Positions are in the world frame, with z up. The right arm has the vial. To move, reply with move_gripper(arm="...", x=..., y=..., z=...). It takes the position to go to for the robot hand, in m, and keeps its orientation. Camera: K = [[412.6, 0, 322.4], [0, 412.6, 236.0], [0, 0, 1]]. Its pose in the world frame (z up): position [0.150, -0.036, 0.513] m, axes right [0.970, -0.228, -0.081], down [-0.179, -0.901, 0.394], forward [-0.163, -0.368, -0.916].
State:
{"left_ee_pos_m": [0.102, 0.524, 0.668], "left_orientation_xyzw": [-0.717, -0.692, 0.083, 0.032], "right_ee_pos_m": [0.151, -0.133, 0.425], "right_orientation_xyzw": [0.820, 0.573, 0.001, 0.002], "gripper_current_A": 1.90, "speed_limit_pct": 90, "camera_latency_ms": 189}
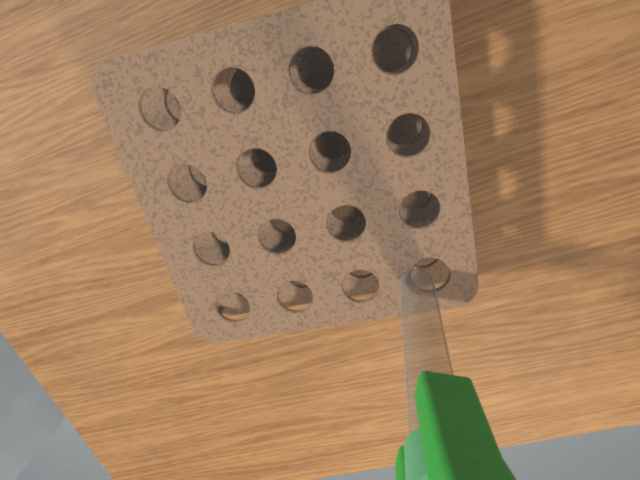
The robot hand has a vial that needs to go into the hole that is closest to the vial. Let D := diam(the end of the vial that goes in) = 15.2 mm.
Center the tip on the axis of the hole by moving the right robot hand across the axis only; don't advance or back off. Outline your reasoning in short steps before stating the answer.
Now at [0.151, -0.133, 0.425]
Move by [0.007, 0.001, 0.000]
x: 0.151 + 0.007 = 0.158
y: -0.133 + 0.001 = -0.132
z: 0.425 + 0.000 = 0.425
Final answer: move_gripper(arm="right", x=0.158, y=-0.132, z=0.425)
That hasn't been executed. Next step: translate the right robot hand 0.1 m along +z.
move_gripper(arm="right", x=0.151, y=-0.133, z=0.525)
